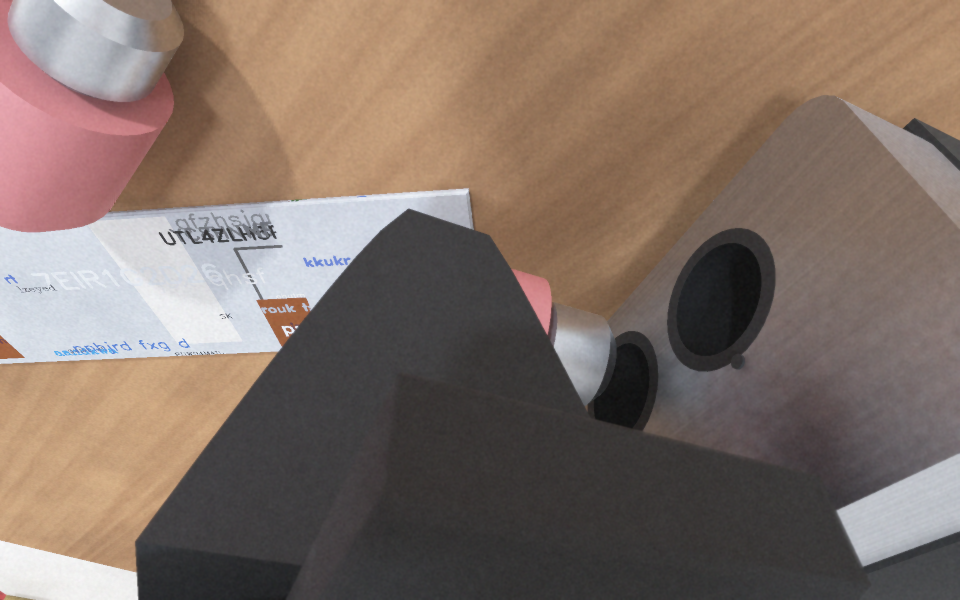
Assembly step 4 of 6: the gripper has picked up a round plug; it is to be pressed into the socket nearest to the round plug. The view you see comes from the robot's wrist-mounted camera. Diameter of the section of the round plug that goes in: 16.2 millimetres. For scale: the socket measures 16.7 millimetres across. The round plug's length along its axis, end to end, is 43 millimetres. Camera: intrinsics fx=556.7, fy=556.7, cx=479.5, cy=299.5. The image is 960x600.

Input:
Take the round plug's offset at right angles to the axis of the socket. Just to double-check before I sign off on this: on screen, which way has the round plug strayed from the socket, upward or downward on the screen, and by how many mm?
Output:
Upward, 3 mm

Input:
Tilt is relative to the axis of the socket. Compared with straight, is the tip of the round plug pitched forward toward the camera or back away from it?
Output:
The tip is pitched forward toward the camera.

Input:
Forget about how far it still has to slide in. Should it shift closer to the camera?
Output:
Yes

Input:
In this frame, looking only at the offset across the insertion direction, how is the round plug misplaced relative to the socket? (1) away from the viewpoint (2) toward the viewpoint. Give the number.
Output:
1
